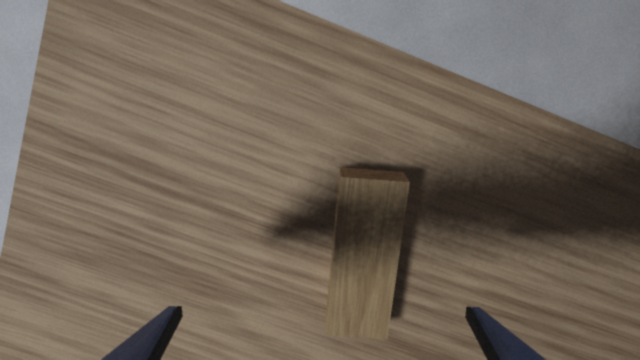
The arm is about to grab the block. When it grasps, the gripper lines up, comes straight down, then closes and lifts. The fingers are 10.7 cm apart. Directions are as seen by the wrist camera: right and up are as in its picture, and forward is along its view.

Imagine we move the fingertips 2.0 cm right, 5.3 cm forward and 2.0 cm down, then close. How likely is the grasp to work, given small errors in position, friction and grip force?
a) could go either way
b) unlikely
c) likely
c

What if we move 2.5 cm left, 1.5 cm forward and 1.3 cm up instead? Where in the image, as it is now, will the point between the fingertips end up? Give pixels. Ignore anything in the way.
(262, 267)

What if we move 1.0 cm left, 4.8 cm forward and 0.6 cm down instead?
(302, 294)

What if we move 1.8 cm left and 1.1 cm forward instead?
(279, 302)

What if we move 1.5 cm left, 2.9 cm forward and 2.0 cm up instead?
(289, 246)
